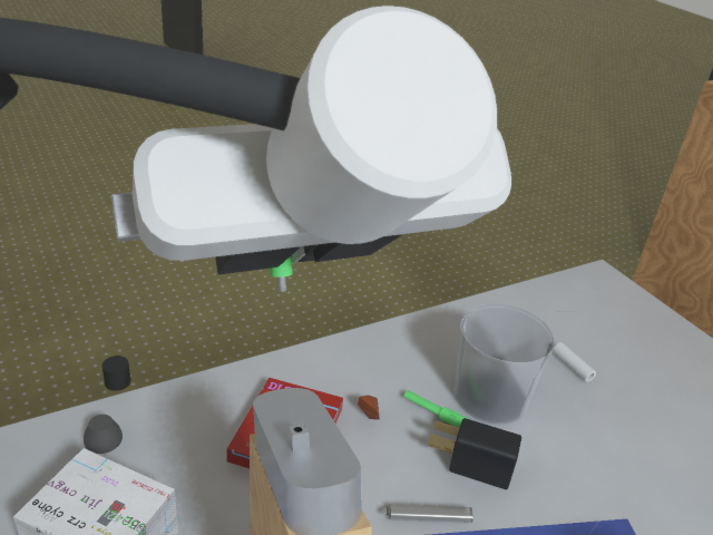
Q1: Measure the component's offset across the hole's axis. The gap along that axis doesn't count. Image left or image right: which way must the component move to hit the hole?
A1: Image right
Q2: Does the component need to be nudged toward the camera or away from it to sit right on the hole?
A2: Toward it
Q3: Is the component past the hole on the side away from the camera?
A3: Yes
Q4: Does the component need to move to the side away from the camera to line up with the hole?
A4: No
